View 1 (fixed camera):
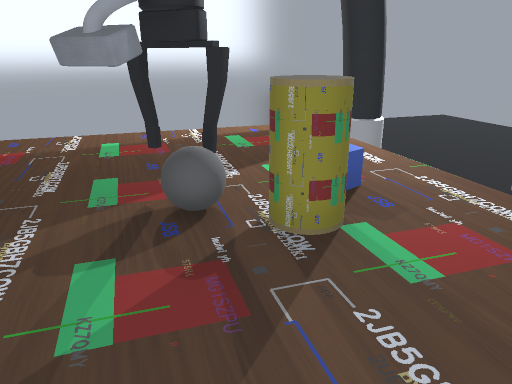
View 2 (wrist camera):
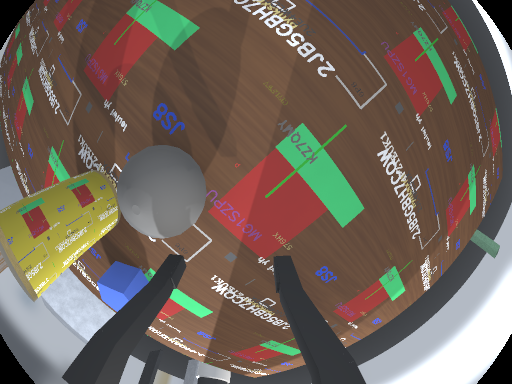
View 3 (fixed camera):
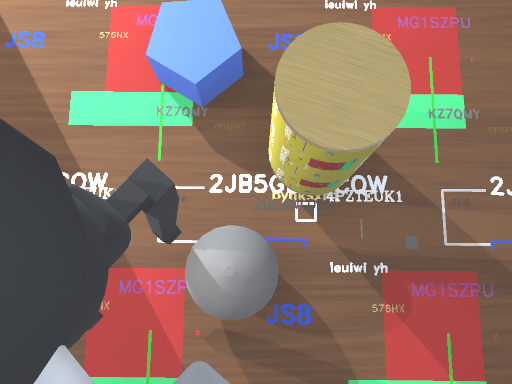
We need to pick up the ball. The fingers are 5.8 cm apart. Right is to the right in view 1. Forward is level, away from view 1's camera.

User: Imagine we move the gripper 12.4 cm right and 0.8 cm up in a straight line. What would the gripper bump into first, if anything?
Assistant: Nothing
